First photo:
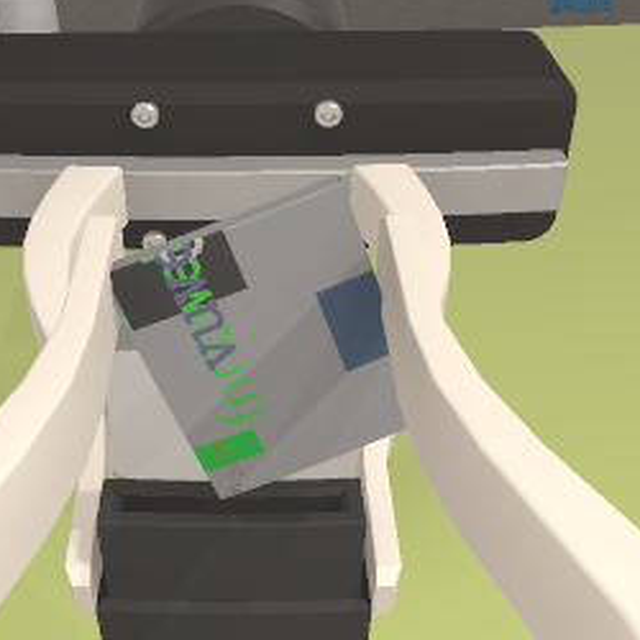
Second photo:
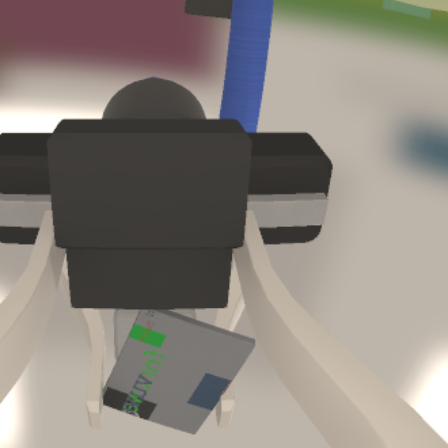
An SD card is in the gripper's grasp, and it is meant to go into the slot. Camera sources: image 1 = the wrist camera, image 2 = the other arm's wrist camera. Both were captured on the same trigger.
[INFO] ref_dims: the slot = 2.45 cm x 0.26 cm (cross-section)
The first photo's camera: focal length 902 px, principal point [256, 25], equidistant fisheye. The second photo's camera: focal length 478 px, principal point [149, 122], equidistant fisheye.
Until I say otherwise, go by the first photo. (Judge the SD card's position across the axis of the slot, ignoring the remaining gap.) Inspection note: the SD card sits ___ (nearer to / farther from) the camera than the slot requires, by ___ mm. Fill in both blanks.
Farther from, 2 mm
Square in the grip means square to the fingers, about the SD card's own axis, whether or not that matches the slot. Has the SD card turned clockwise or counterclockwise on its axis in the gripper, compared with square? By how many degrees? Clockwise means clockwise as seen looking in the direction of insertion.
Counterclockwise, 9 degrees
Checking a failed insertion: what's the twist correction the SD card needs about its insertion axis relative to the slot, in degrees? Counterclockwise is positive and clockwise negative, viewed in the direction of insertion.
-9°
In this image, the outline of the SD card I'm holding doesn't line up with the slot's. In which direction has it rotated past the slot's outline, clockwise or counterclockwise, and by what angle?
Counterclockwise, 9°.
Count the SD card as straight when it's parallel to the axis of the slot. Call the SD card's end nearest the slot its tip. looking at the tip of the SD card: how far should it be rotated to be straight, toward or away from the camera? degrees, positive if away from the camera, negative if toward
-2°
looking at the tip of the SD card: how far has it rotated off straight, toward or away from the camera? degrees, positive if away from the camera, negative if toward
+2°
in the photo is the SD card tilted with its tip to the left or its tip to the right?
right
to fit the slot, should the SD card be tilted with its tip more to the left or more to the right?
left
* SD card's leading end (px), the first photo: [322, 457]
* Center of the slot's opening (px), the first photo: [231, 501]
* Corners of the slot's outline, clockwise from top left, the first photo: [122, 491], [340, 491], [342, 507], [119, 507]
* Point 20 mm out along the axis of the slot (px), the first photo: [227, 364]
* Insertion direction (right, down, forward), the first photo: [0.00, 0.96, 0.28]
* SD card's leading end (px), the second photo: [200, 323]
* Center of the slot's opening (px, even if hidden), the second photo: [149, 299]
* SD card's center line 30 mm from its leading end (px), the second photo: [149, 412]
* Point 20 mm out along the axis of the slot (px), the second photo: [149, 370]
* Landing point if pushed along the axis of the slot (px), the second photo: [201, 304]
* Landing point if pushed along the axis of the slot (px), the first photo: [320, 487]
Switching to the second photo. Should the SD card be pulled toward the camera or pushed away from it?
pushed
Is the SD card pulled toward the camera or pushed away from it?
pulled
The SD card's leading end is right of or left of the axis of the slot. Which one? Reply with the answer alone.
Right
